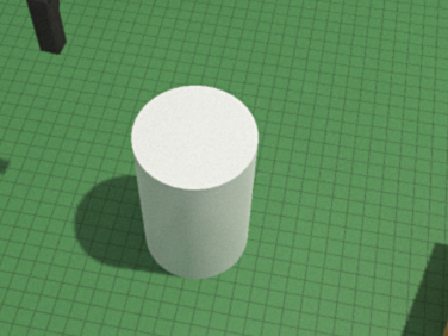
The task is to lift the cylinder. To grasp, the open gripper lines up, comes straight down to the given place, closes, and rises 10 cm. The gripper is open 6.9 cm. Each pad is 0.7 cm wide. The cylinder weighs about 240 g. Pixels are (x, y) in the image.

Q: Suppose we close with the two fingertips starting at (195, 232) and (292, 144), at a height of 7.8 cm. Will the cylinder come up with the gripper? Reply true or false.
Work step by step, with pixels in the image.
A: Way in: clear.
The fingers overlap it by 2.0 cm from their tips.
They meet a corner or a slope.
That's too steep for friction to hold.
Answer: false
